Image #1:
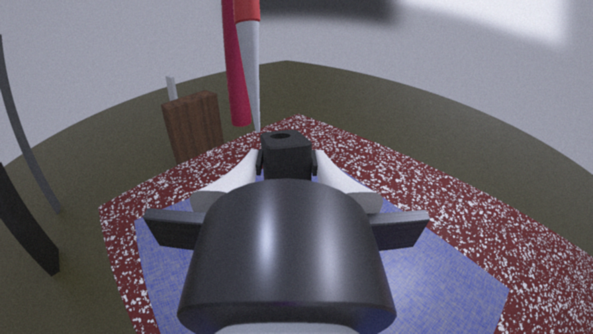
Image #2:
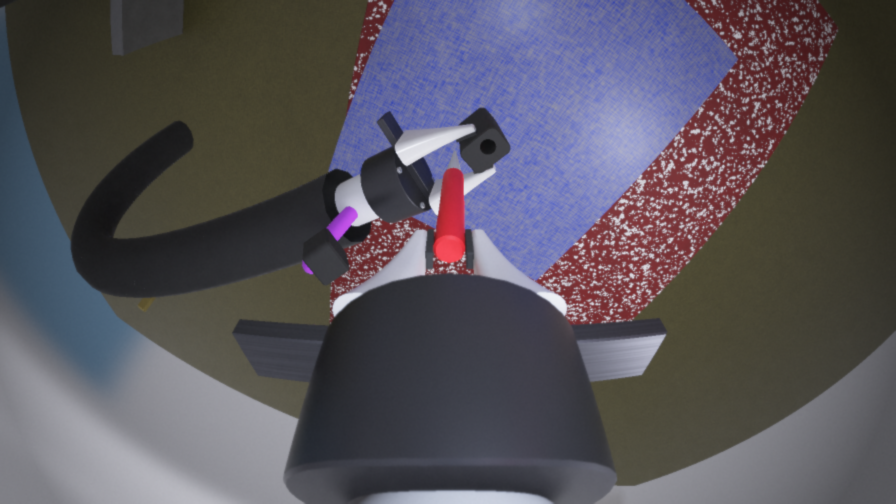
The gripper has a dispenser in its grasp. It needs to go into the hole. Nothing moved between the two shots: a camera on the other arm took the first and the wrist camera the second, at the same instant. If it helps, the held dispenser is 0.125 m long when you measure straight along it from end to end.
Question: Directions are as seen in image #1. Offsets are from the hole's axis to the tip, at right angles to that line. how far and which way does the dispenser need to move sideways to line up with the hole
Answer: 11.1 mm right
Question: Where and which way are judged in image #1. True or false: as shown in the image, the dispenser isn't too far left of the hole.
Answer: False
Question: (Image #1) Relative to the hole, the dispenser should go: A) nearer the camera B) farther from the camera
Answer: B
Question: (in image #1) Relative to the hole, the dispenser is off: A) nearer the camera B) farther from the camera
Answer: A
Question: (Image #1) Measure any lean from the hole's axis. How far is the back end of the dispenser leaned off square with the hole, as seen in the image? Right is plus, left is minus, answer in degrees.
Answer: -3°
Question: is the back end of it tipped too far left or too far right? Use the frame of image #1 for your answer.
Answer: left
